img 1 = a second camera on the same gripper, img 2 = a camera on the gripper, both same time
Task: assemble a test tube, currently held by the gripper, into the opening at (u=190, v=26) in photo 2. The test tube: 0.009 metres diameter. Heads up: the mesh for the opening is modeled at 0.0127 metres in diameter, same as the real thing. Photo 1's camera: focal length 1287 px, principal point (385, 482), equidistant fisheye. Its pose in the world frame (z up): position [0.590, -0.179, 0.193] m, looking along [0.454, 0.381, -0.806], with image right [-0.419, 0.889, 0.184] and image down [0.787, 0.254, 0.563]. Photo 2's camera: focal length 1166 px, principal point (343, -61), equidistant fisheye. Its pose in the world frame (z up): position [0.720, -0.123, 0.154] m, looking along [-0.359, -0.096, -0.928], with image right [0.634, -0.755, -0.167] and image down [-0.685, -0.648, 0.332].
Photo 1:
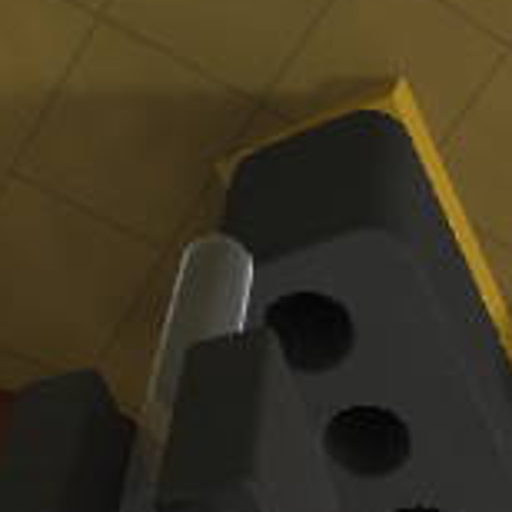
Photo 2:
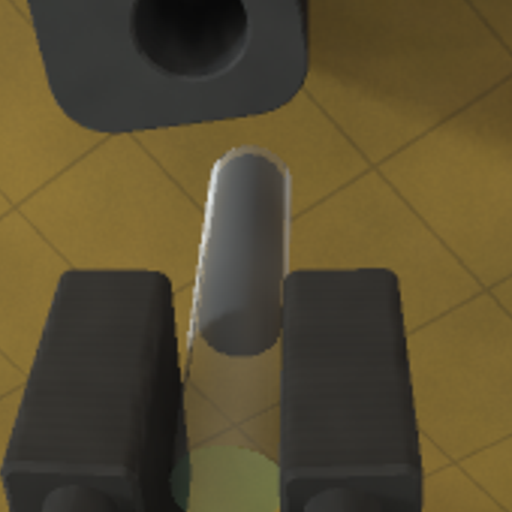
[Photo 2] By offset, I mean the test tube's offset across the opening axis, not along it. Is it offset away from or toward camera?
Away
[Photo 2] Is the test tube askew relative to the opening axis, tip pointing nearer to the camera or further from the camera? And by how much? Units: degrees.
0°
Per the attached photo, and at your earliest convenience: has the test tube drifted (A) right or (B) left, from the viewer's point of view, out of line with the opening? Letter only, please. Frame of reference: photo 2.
A
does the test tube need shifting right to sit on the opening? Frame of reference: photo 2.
no
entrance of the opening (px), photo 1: (305, 333)
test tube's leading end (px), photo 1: (217, 262)
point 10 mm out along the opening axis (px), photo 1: (302, 376)
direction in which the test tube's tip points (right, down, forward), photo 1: [0.00, -0.64, 0.77]
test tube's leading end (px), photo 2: (250, 177)
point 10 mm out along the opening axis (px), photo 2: (181, 63)
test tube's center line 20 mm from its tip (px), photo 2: (242, 278)
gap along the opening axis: 5.2 mm
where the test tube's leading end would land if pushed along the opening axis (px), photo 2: (252, 155)
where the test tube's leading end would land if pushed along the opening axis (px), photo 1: (222, 242)
